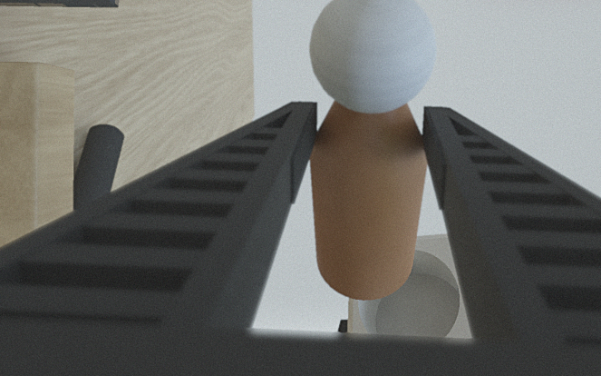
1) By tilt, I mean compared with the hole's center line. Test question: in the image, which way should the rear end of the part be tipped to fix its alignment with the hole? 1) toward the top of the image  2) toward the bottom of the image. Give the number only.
2
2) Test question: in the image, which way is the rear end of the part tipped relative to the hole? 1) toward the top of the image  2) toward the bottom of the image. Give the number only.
1
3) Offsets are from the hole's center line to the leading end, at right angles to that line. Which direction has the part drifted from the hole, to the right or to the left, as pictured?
It has drifted to the left.
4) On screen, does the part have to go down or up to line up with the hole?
Down
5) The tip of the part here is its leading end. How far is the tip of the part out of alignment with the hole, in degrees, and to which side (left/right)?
15.1 degrees, left
